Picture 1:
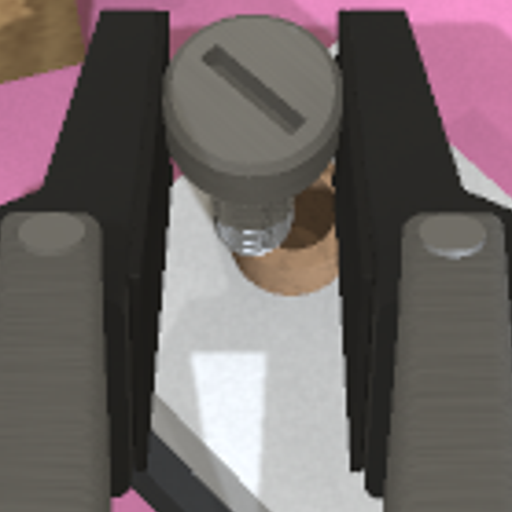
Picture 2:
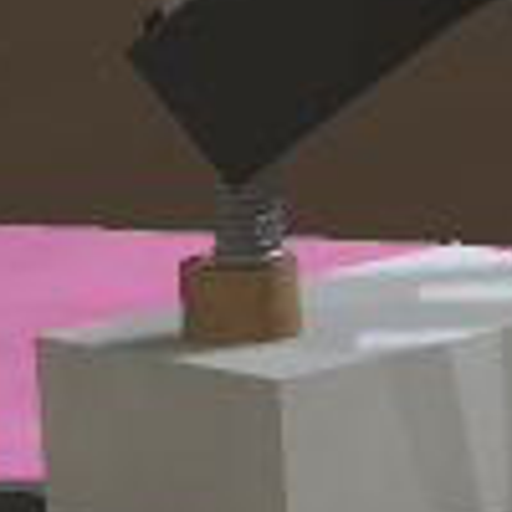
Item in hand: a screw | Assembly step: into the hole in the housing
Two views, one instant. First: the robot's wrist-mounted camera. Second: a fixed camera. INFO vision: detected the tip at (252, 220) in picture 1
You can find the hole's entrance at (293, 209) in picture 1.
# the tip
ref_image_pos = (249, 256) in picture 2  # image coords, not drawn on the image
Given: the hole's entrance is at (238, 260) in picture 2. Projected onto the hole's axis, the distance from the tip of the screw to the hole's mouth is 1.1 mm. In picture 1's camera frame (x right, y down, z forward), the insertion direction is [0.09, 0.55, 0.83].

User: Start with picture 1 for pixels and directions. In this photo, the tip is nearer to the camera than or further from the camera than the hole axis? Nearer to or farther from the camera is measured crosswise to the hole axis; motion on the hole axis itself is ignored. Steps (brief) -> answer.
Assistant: Picture 1: tip at (252, 220), hole at (293, 209)
Picture 2: tip at (249, 256), hole at (238, 260)
Let g be the gap along the axis, d the offset away from picture 1's camera, and s the offset to the right in picture 1
s ≈ -4.1 mm
In picture 1 it looks -1.3 mm out along the axis: 0.37 g + 0.93 d + 0.03 s = -1.3
In picture 2 it looks 0.3 mm out along the axis: 0.98 g + 0.02 d + 0.18 s = 0.3
Solving: g = 1.1 mm, d = -1.7 mm
=> Nearer
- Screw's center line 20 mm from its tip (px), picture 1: (252, 138)
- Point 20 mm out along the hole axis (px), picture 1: (299, 127)
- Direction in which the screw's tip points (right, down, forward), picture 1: [0.09, 0.55, 0.83]
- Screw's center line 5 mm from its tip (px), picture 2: (246, 210)
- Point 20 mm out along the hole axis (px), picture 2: (226, 76)
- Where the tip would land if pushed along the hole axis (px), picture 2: (250, 267)
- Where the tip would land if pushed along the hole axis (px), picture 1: (252, 224)
